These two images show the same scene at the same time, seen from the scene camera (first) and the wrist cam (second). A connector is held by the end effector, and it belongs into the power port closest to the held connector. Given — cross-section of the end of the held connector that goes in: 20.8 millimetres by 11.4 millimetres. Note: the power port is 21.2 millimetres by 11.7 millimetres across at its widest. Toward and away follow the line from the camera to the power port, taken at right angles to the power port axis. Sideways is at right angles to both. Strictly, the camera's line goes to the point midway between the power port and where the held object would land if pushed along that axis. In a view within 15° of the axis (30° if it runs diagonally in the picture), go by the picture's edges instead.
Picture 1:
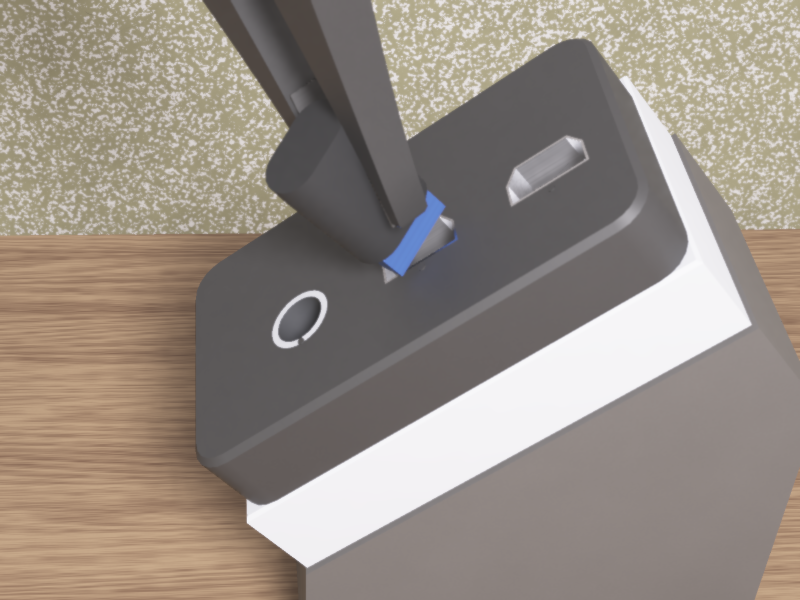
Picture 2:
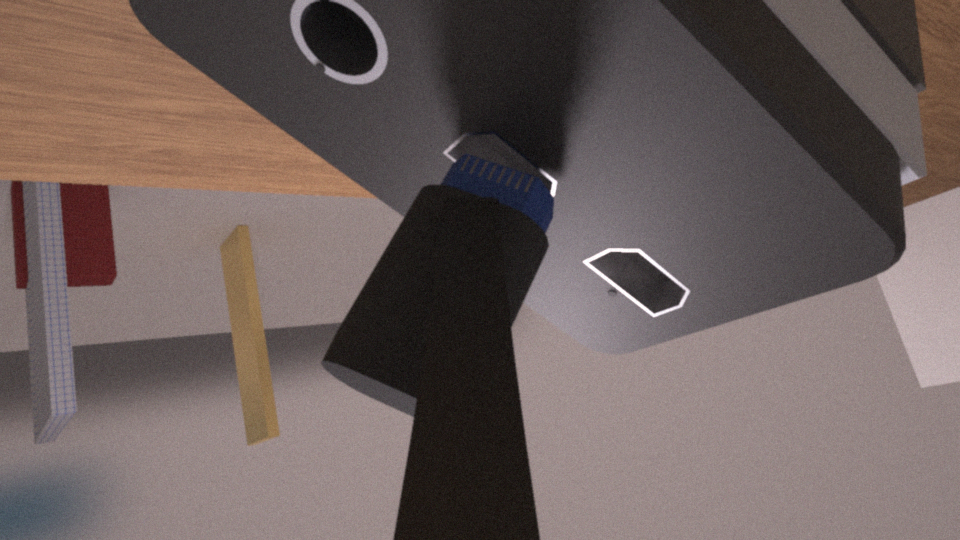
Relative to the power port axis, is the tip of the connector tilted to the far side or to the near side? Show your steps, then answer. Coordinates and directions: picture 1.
Tip at (409, 235)
30 mm back along its center line: (341, 177)
If it were straight, that would be at (338, 161)
The difference has a component of 11.9 px to the near side
At about 2.13 px/mm, that's 11.9 / 2.13 = 5.6 mm
Its rear end leans asin(5.6 / 30) = 11° that way, so its tip points to the far side
So: Far side
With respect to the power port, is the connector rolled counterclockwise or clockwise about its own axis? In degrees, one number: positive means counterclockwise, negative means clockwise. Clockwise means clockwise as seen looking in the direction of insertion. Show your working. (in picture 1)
Across its tip, its midline runs from (388, 269) to (430, 200)
Matched to the power port, that would run from (376, 255) to (443, 214)
So it's rolled about 37° counterclockwise
So: 37
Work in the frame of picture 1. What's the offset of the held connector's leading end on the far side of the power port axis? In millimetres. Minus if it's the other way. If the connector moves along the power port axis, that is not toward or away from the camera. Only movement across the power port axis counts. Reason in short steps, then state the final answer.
Picture 1: tip at (409, 235), power port at (418, 245)
Picture 2: tip at (503, 182), power port at (505, 172)
Let g be the gap along the axis, d the offset away from picture 1's camera, and s the offset to the right in picture 1
s ≈ 0.3 mm
In picture 1 it looks 3.5 mm out along the axis: 0.82 g + 0.57 d = 3.5
In picture 2 it looks 2.0 mm out along the axis: 0.73 g - 0.68 d + 0.01 s = 2.0
Solving: g = 3.6 mm, d = 0.9 mm
So: 0.9
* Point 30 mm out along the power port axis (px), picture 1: (347, 173)
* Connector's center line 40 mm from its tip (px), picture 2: (405, 368)
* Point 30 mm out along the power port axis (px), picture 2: (453, 294)
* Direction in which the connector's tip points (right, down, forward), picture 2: [0.42, -0.82, 0.40]
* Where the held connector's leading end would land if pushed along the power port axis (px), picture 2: (508, 169)
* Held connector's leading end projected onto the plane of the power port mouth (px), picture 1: (417, 243)
